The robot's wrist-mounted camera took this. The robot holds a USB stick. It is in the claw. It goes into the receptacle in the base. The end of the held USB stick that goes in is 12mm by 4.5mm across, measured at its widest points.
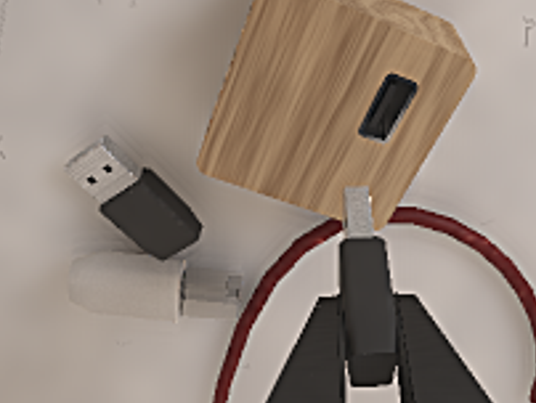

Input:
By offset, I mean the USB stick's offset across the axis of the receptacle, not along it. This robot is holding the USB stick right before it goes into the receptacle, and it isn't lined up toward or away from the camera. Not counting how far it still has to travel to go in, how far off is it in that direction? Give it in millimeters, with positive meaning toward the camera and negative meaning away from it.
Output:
-13.9 mm
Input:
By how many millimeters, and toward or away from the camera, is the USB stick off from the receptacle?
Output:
13.9 mm away from the camera.
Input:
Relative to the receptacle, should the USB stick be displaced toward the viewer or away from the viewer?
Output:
Toward the viewer
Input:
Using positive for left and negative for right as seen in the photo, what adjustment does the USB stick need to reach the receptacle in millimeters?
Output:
-8.6 mm
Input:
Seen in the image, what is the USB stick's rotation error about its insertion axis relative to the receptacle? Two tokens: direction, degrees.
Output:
anticlockwise 24
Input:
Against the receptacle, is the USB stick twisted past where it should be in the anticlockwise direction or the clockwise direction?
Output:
anticlockwise
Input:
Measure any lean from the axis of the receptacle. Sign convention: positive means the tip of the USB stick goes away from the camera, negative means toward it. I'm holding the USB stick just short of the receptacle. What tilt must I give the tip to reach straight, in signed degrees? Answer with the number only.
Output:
17
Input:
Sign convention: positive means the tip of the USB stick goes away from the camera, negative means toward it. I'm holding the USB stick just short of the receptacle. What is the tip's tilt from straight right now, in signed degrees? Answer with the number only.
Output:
-17
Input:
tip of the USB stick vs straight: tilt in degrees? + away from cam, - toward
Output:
-17°
